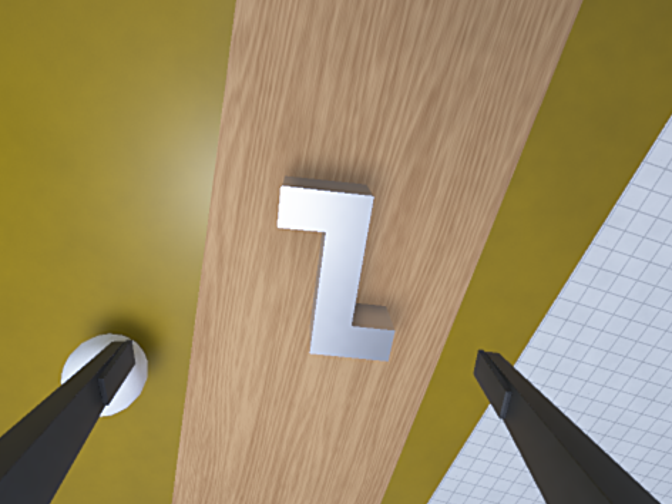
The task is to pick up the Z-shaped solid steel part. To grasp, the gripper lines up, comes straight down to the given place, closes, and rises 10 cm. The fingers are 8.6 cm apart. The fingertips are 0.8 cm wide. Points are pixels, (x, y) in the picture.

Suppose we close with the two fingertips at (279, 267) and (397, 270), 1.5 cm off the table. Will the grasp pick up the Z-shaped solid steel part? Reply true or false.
true
